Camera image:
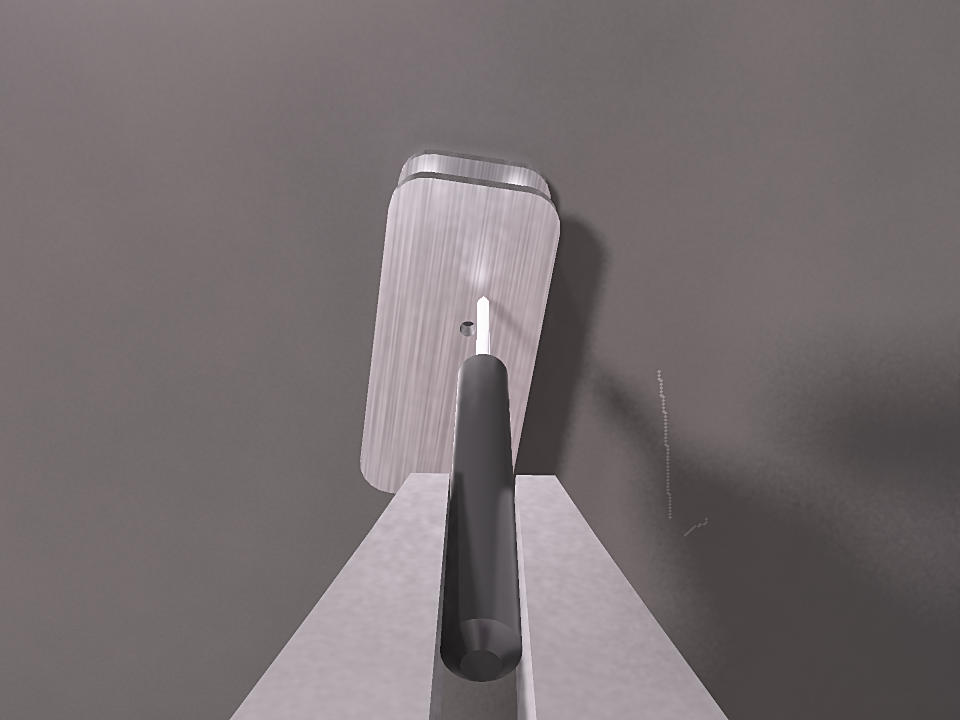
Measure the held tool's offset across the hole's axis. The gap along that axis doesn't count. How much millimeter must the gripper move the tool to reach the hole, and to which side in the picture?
3 mm to the left
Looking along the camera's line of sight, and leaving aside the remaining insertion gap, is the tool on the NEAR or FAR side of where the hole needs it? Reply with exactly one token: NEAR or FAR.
NEAR
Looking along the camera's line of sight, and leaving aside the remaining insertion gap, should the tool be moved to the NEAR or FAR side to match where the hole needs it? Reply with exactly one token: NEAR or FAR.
FAR
